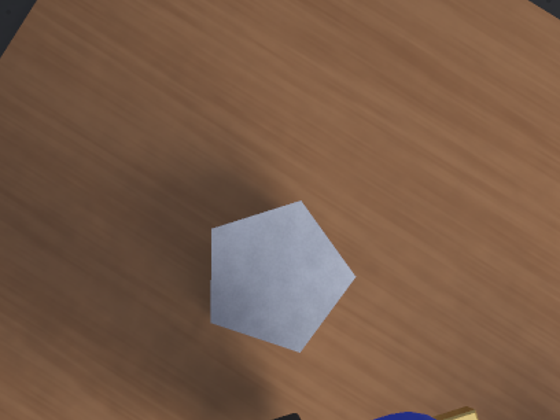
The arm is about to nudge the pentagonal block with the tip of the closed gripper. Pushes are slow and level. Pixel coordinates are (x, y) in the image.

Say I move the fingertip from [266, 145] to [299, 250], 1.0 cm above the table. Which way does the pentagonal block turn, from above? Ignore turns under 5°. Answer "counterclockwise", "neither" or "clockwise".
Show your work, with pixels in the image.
In the image, it goes mostly down.
The center of mass is at [273, 279].
The push's line passes right of the center of mass.
Pushing down, right of the center of mass, turns it clockwise.
Answer: clockwise
